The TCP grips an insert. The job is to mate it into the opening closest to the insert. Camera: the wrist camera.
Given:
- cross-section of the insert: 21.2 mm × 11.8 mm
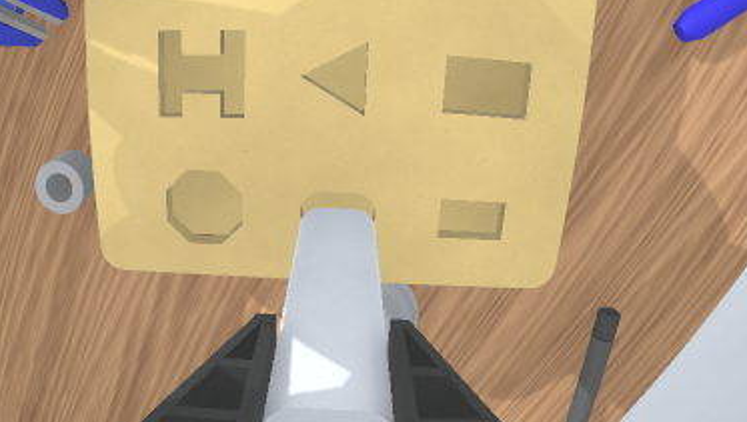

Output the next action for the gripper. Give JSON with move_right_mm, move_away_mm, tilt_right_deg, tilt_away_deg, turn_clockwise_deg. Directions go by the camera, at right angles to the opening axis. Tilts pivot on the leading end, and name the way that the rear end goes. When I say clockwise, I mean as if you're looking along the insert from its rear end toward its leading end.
{"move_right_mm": 0.0, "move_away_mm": -0.1, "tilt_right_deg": 0, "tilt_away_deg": 0, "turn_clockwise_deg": 0}
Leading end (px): [337, 228]
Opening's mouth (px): [337, 213]
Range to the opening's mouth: 18.2 cm
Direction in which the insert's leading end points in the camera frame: [0.00, -0.41, 0.91]
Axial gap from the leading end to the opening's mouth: 11.2 mm
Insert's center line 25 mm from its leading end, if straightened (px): [335, 266]
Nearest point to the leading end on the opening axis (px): [337, 227]
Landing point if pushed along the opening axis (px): [337, 213]
